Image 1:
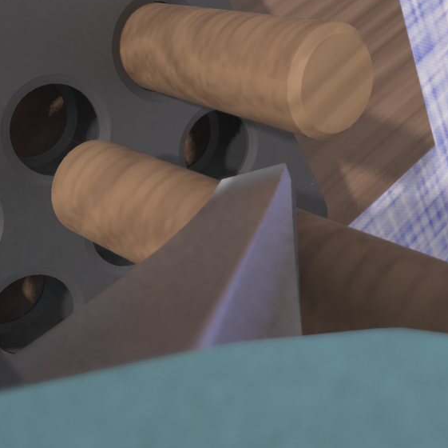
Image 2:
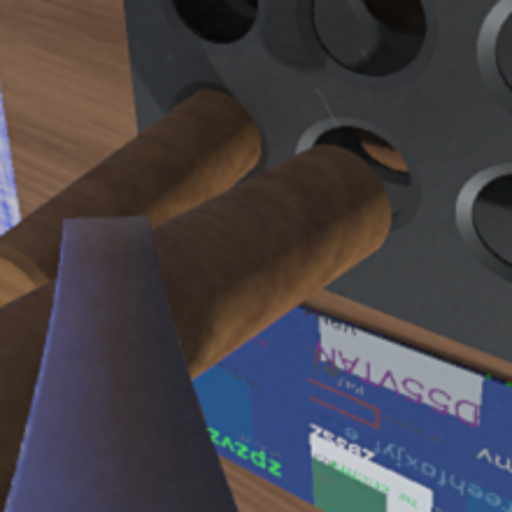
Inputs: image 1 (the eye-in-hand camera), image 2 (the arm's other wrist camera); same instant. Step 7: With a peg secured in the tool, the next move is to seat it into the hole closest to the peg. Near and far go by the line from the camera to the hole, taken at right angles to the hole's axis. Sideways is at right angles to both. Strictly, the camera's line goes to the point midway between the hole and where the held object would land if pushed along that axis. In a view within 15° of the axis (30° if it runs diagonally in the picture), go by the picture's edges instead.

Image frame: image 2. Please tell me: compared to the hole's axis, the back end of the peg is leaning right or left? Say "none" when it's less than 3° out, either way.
Left
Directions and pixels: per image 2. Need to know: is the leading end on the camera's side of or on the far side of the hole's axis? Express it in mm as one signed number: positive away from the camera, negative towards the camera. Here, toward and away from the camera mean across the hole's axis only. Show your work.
Image 2: leading end at [341, 198], hole at [355, 176]
Image 1: leading end at [89, 185], hole at [58, 131]
Let g be the gap along the axis, d the offset away from image 2's camera, and s the offset to the right in image 2
s ≈ 0.6 mm
In image 2 it looks 3.7 mm out along the axis: 0.65 g + 0.76 d = 3.7
In image 1 it looks 8.9 mm out along the axis: 0.41 g - 0.5 d - 0.76 s = 8.9
Solving: g = 14.1 mm, d = -7.2 mm
So: -7.2
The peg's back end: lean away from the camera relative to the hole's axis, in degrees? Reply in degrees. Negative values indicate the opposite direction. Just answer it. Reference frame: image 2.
-3
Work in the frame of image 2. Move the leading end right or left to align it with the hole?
Left
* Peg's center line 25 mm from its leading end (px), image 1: [182, 225]
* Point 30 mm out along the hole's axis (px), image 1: [131, 167]
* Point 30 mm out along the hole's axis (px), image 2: [261, 279]
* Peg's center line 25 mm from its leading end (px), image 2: [231, 265]
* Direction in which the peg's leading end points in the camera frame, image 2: [0.74, -0.30, 0.61]
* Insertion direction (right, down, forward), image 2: [0.63, -0.45, 0.63]
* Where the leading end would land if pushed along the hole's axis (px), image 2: [381, 154]
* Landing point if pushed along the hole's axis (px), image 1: [59, 167]
